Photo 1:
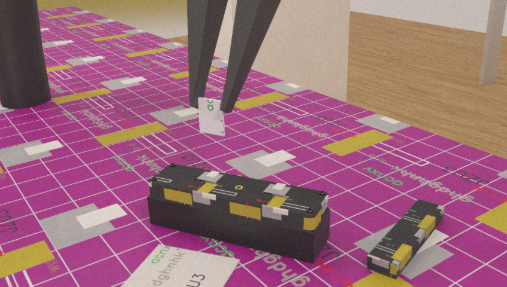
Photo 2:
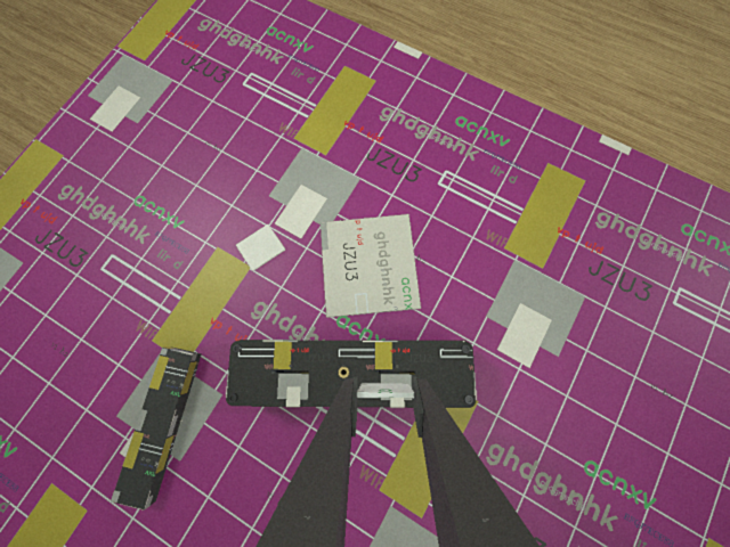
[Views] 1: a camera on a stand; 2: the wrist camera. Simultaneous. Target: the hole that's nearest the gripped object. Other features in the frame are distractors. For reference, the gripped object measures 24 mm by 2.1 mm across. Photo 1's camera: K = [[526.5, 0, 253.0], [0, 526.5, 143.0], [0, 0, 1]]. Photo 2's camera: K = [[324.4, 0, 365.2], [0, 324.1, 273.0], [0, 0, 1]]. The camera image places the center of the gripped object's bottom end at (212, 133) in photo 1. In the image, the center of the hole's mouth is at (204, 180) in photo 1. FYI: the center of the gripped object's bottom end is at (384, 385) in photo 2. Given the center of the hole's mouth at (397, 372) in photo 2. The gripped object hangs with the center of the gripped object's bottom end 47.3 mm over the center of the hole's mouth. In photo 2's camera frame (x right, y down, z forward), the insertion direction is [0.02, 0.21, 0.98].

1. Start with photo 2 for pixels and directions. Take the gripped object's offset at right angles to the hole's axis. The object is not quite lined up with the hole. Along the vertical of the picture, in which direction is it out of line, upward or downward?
Downward
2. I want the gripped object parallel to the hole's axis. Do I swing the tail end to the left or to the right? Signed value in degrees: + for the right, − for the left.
+2
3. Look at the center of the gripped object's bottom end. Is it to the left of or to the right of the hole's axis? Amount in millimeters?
left, 10.0 mm
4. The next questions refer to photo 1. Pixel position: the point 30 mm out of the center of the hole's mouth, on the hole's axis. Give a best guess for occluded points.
(202, 151)
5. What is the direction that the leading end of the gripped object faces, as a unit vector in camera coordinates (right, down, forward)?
[0.01, 0.91, 0.41]
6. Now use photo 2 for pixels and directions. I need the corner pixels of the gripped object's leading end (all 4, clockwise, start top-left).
(361, 383), (408, 383), (408, 388), (361, 387)
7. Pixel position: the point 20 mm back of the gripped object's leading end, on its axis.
(385, 391)
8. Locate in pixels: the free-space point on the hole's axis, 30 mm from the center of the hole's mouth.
(401, 377)
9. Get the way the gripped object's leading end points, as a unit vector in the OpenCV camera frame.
[0.05, 0.21, 0.98]
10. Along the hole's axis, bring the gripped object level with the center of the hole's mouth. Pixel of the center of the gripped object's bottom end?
(382, 376)
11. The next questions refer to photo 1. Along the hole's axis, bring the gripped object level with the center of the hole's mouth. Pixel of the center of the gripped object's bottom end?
(215, 181)
